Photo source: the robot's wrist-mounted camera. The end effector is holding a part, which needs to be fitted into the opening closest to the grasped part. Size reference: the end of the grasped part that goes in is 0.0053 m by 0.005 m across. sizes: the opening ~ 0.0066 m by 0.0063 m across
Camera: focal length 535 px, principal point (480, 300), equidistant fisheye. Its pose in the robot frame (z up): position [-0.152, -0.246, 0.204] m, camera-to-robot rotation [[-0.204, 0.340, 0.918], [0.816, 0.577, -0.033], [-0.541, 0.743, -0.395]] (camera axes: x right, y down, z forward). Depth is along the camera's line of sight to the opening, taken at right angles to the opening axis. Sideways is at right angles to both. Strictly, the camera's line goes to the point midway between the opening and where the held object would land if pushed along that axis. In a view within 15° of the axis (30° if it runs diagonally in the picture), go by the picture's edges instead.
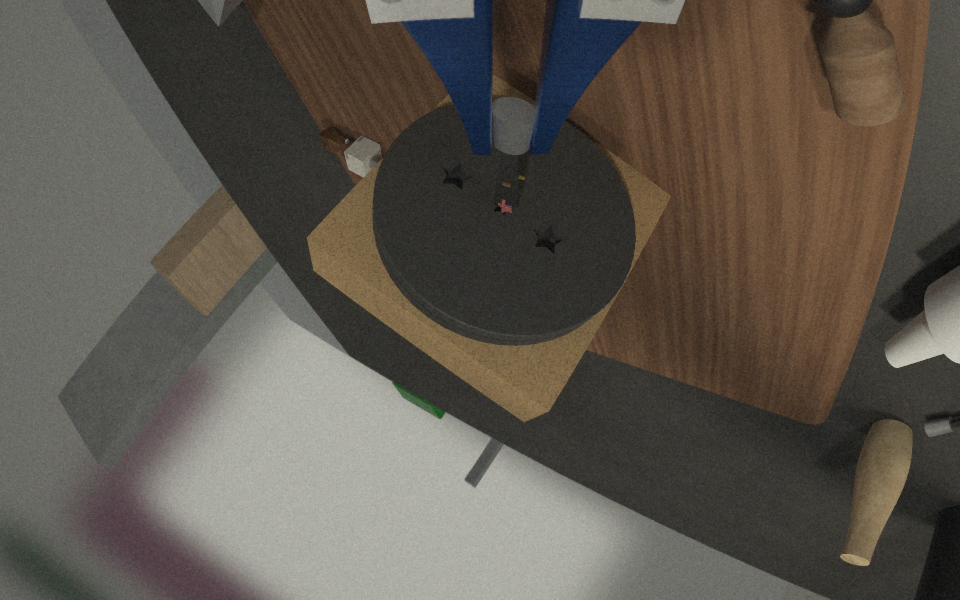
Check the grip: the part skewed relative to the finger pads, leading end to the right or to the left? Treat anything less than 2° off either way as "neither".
neither
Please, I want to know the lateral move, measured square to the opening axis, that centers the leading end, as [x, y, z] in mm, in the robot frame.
[0.0, -1.7, -1.1]
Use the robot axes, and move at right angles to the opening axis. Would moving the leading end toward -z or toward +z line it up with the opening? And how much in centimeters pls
0.11 cm -z
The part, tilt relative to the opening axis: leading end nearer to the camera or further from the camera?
further
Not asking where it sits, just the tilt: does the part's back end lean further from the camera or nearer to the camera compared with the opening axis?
nearer
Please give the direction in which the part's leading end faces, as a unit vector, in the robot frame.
[0.97, 0.13, -0.19]
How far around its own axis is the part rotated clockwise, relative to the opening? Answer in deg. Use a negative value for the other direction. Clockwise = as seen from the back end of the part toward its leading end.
-17
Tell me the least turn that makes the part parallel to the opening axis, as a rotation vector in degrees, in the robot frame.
[0, -11, -8]
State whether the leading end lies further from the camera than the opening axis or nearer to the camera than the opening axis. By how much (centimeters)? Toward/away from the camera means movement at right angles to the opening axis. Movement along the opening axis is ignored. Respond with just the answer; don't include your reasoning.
0.13 cm nearer
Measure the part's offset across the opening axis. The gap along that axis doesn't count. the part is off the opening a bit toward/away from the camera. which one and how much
toward, 1.3 mm
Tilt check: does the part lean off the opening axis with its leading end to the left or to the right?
right
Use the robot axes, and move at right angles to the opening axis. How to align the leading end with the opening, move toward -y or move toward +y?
-y
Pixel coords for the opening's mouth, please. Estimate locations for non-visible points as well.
(501, 206)
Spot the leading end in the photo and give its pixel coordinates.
(506, 207)
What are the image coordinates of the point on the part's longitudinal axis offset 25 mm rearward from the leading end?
(509, 170)
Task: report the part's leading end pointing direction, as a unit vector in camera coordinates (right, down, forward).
[0.01, 0.27, 0.96]
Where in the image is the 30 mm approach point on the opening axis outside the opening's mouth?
(526, 156)
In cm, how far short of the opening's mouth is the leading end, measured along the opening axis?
0.30 cm
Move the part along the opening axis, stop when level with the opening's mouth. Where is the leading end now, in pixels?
(503, 211)
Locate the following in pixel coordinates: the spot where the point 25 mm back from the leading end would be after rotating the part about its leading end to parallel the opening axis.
(527, 165)
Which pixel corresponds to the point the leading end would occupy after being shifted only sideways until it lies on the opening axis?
(503, 202)
